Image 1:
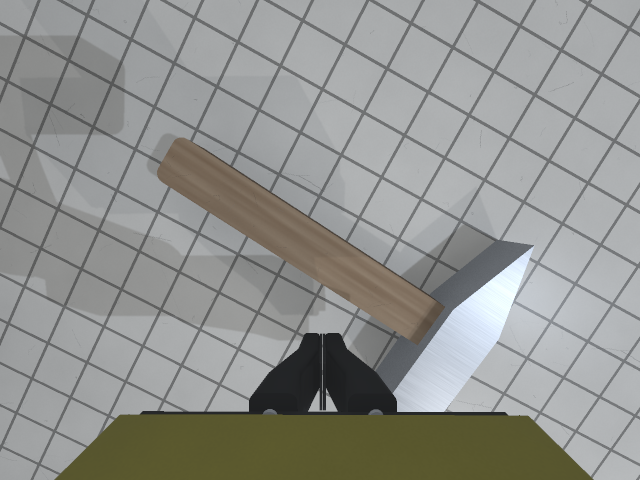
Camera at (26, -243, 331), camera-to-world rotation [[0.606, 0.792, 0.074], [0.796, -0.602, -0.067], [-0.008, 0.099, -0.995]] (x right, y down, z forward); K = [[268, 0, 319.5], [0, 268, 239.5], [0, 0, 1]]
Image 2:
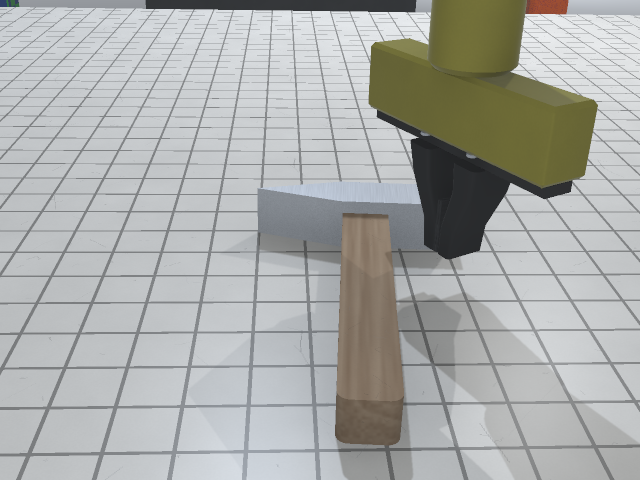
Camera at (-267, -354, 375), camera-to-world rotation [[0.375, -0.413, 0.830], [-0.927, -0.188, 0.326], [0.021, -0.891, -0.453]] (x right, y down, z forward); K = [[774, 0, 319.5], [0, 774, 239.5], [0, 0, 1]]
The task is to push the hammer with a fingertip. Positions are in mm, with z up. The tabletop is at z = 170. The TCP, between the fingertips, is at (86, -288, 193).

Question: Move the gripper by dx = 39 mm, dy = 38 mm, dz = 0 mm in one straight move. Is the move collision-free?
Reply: No.

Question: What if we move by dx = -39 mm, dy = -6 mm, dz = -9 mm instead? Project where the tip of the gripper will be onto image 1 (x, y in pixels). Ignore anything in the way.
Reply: (272, 297)

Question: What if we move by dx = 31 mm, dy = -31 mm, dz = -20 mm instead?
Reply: (312, 402)

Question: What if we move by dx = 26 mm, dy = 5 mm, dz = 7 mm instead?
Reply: (361, 392)

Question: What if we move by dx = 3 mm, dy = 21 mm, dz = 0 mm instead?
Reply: (356, 334)
